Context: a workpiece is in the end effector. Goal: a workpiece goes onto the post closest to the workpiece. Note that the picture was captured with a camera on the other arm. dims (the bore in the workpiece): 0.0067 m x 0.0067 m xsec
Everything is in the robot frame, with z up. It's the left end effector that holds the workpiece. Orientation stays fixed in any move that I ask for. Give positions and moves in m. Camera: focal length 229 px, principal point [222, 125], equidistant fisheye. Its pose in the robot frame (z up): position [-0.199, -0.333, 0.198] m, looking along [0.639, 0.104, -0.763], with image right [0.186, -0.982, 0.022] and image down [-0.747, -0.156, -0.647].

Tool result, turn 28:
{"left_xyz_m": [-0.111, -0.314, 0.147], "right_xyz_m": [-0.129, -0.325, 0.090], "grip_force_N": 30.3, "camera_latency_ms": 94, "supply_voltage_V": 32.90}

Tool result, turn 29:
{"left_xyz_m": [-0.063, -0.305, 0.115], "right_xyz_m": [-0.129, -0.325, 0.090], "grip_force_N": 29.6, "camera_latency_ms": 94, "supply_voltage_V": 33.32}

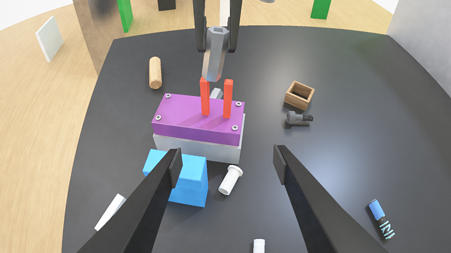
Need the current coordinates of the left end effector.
[-0.063, -0.305, 0.115]

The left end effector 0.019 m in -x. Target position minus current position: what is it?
[-0.019, 0.000, 0.000]

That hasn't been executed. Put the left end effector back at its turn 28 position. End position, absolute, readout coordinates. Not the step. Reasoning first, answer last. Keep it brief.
Now at [-0.063, -0.305, 0.115]
Move by [-0.048, -0.009, 0.032]
x: -0.063 - 0.048 = -0.111
y: -0.305 - 0.009 = -0.314
z: 0.115 + 0.032 = 0.147
So: [-0.111, -0.314, 0.147]
